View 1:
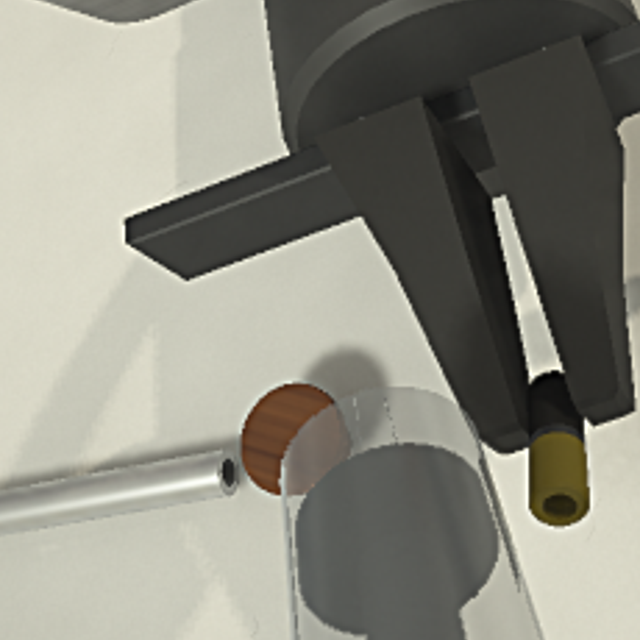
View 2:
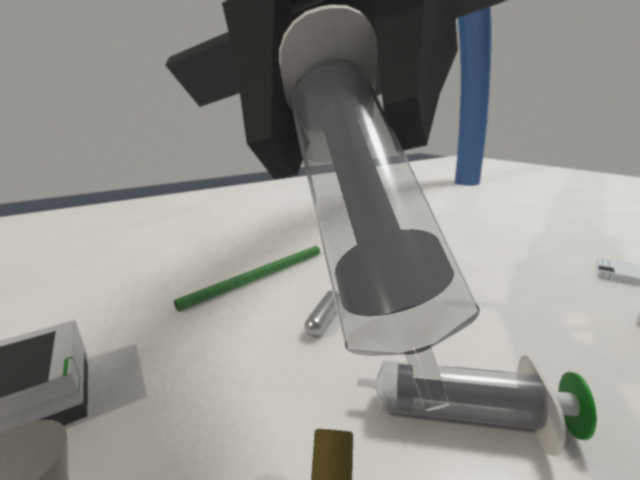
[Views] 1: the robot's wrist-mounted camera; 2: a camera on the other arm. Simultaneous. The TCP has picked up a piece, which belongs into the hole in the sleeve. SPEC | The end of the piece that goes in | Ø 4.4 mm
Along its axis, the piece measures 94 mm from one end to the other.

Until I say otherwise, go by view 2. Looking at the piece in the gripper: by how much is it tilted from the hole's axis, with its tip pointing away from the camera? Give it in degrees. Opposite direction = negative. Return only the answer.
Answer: -3
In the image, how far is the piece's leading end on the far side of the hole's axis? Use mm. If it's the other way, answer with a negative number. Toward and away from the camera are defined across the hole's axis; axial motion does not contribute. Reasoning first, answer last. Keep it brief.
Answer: View 2: tip at [437, 407], hole at [334, 430]
View 1: tip at [369, 399], hole at [559, 507]
Let g be the gap along the axis, d the offset away from view 2's camera, and s the offset to the right in view 2
s ≈ 17.5 mm
In view 2 it looks 3.9 mm out along the axis: 1.0 g - 0.03 d = 3.9
In view 1 it looks -12.7 mm out along the axis: 0.74 g + 0.66 d + 0.13 s = -12.7
Solving: g = 3.1 mm, d = -26.2 mm
Answer: -26.2
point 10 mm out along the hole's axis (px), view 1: [562, 570]
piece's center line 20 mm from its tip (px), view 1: [394, 527]
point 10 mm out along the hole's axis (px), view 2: [336, 379]
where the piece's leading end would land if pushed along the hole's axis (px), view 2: [439, 431]
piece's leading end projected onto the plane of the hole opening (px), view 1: [373, 382]
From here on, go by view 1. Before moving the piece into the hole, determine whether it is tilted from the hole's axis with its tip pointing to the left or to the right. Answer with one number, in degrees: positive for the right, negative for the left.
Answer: -15
